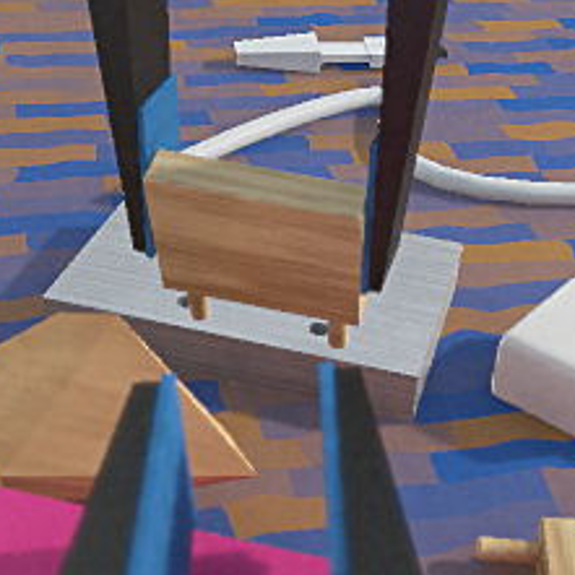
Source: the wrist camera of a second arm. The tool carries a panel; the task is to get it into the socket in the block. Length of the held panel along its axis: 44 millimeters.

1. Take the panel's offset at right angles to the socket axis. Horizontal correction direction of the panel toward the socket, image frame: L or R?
L
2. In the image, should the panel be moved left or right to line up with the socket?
Left
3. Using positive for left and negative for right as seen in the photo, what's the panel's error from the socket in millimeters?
-3.5 mm
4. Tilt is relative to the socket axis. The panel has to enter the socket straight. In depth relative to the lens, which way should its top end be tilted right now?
Away from the lens
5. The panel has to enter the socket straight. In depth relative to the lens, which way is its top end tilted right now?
Toward the lens
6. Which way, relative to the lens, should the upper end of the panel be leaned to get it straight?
Away from the lens
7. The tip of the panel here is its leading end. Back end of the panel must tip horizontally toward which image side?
Right
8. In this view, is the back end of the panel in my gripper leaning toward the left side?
Yes
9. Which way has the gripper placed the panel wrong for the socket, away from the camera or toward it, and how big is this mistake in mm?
Toward the camera, 10.6 mm.
